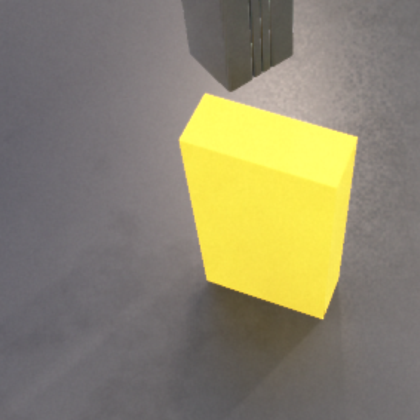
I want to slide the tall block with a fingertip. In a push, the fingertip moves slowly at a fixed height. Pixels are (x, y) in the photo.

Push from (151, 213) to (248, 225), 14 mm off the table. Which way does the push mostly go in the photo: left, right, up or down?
right

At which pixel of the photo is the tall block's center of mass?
(271, 219)

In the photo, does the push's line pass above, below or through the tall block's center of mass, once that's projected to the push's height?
Above it

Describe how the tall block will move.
It slides, and turns clockwise by about 35° (seen from above).
